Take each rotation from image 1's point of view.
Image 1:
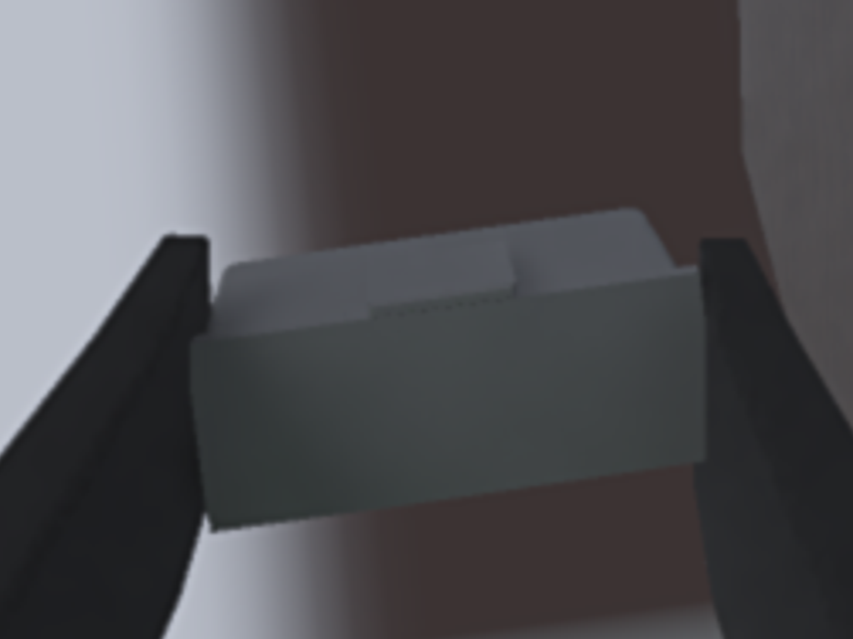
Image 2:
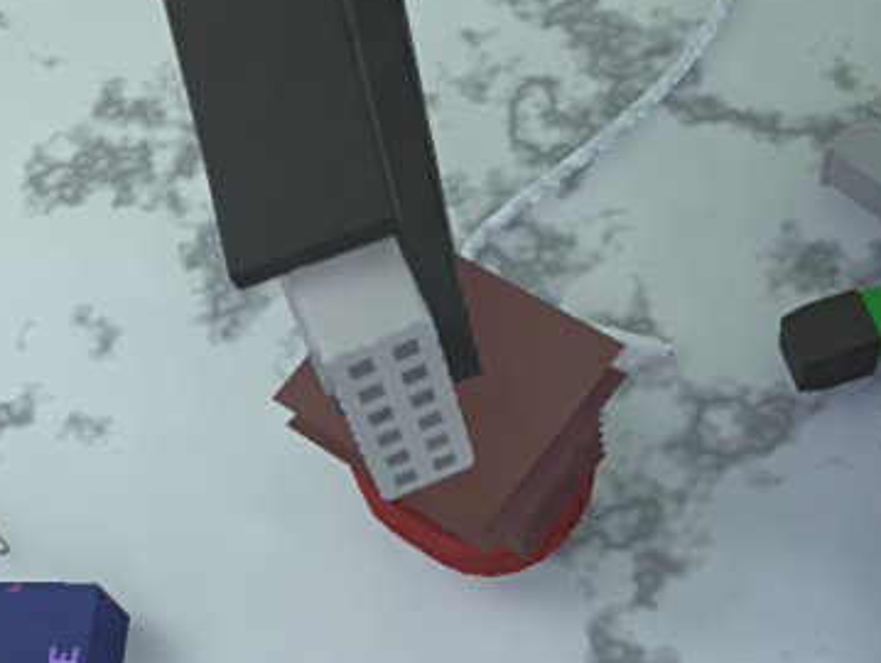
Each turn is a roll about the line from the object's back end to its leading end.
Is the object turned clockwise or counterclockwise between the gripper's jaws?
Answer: Counterclockwise
